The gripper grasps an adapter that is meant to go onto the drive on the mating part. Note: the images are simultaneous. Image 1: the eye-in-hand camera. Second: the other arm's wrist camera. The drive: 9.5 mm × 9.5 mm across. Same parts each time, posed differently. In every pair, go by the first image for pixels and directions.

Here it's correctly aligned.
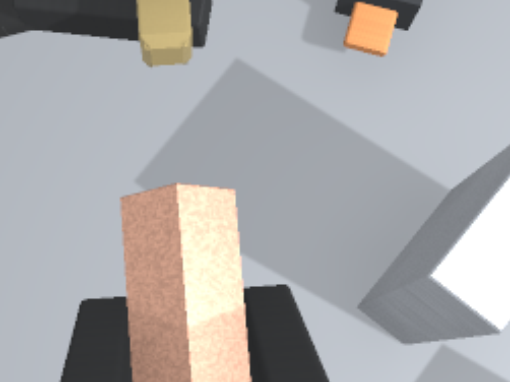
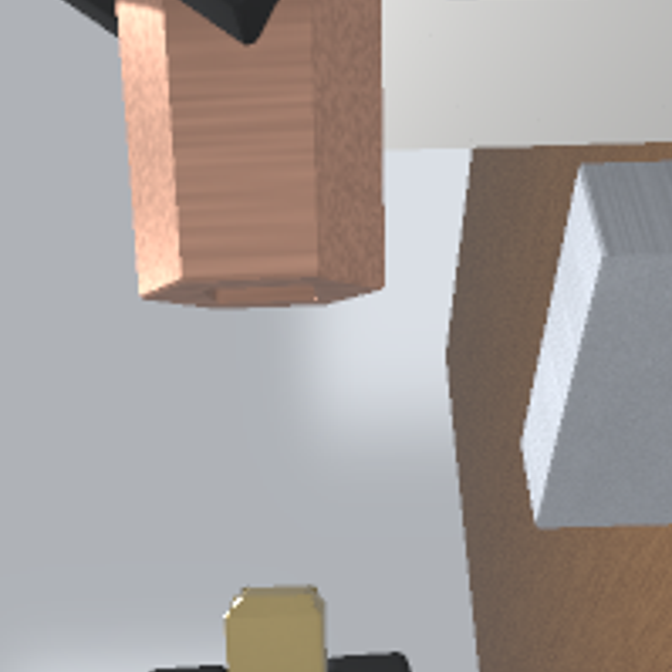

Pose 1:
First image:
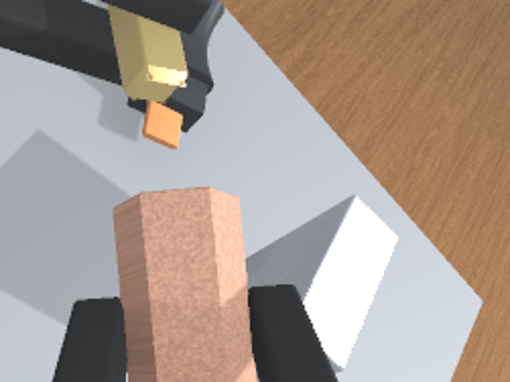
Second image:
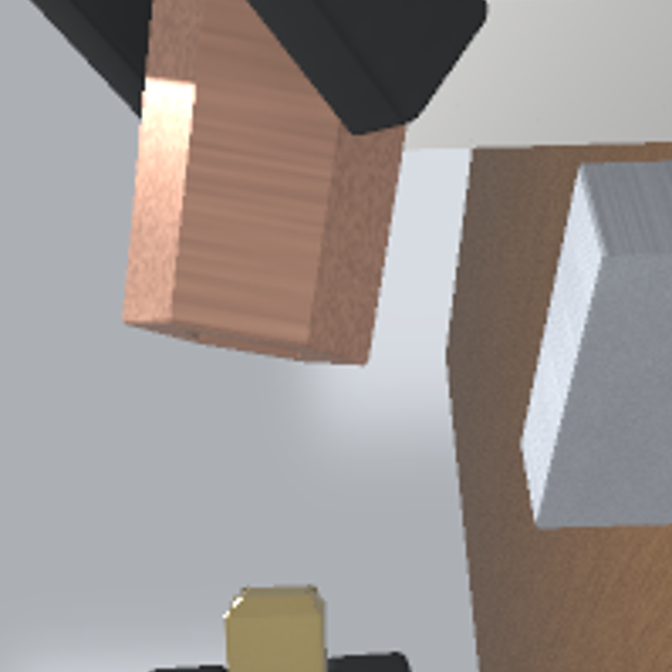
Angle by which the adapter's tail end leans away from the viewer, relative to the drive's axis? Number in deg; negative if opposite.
9
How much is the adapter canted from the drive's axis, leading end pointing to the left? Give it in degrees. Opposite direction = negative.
-6
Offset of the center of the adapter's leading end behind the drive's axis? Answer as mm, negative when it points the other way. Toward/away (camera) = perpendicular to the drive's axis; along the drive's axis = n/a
-2.3
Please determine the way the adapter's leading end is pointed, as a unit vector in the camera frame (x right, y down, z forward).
[-0.09, -1.00, 0.01]

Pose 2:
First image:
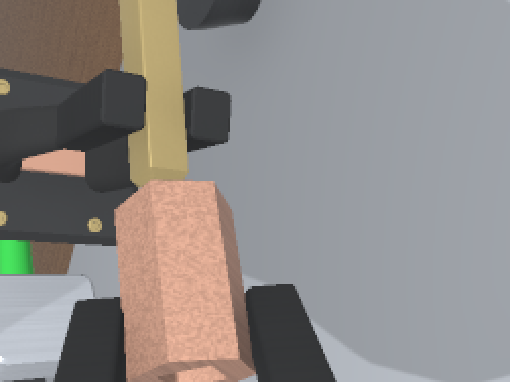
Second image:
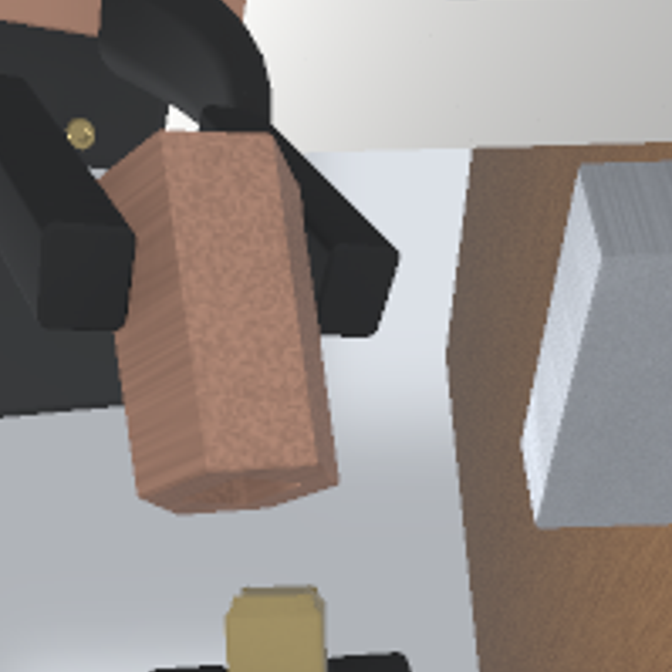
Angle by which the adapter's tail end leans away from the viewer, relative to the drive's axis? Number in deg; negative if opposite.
-16
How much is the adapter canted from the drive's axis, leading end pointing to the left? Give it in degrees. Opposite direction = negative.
2
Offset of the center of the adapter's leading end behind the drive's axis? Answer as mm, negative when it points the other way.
-12.4
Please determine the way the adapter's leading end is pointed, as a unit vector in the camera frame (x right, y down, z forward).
[-0.11, -0.93, 0.35]

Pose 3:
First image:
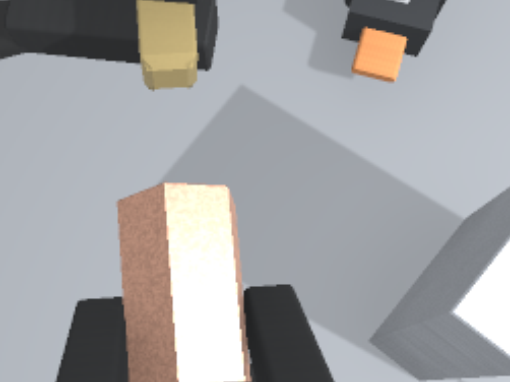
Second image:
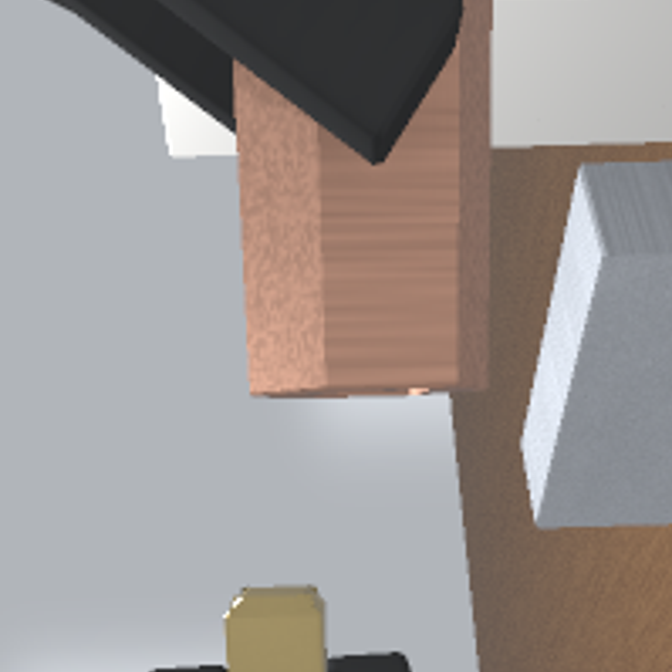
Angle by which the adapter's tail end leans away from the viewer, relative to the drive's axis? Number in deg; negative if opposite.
0
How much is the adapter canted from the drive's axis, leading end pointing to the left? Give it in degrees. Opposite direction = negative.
0
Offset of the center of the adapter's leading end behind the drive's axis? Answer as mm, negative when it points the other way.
9.9
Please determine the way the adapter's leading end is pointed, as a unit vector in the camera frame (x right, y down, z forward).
[-0.08, -0.99, 0.12]

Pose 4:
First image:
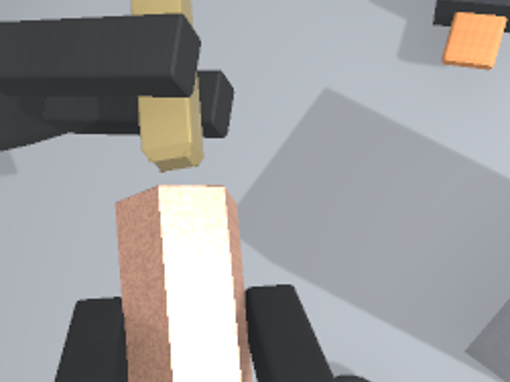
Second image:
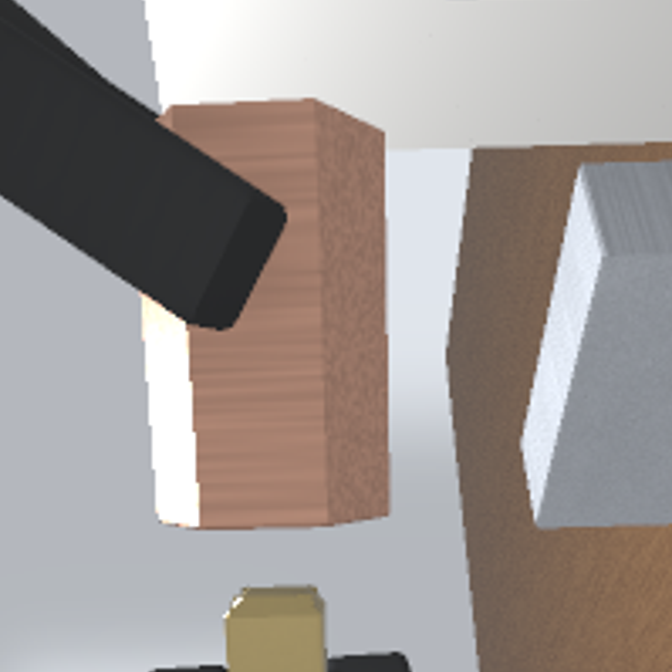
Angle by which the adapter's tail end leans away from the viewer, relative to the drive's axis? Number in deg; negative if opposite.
0
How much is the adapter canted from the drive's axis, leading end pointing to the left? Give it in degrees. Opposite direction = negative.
0
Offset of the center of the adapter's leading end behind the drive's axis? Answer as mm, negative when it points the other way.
0.1
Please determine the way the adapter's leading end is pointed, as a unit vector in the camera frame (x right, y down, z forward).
[-0.08, -0.99, 0.08]
